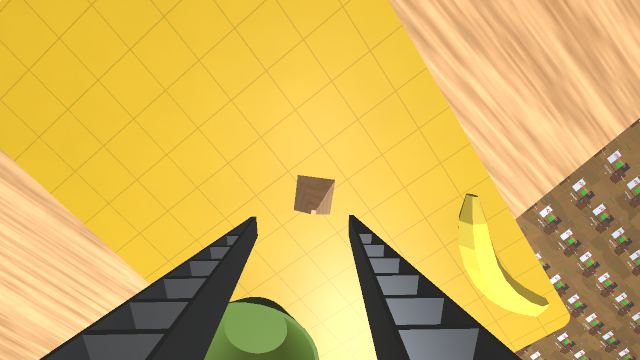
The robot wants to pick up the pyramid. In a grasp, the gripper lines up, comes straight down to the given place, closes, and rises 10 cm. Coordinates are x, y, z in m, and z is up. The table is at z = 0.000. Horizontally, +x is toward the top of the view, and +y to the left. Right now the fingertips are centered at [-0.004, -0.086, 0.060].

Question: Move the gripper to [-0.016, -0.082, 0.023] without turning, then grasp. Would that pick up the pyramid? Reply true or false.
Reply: false
